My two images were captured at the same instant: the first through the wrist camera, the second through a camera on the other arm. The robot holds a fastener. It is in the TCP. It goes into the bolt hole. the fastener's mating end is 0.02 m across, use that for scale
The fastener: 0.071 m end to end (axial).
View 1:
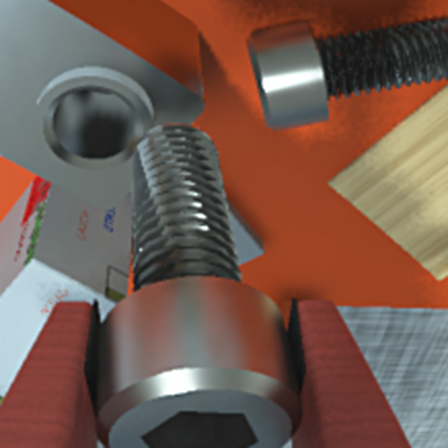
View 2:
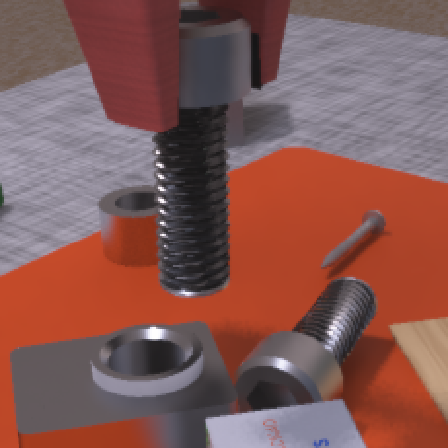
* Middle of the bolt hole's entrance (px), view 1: (92,129)
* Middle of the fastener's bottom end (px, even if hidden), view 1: (174,158)
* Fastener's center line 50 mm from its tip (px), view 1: (191,328)
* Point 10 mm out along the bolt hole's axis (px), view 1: (88,152)
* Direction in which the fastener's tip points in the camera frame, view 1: [-0.03, -0.74, 0.67]
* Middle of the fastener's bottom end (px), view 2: (194,283)
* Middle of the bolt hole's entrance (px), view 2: (146,351)
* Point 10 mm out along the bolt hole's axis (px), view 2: (143,318)
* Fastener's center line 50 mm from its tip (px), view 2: (189,102)
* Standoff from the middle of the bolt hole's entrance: 12.0 mm
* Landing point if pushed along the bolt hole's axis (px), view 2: (197,322)
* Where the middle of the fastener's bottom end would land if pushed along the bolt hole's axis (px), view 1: (174,130)

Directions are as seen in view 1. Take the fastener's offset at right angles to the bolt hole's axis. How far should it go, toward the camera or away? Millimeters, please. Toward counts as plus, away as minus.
-2.1 mm

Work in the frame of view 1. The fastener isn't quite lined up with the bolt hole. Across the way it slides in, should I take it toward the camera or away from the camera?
away

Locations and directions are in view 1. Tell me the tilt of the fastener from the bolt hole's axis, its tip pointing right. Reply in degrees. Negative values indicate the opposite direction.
-3

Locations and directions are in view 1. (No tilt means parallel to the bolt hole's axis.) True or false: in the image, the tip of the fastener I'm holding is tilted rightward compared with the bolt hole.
False
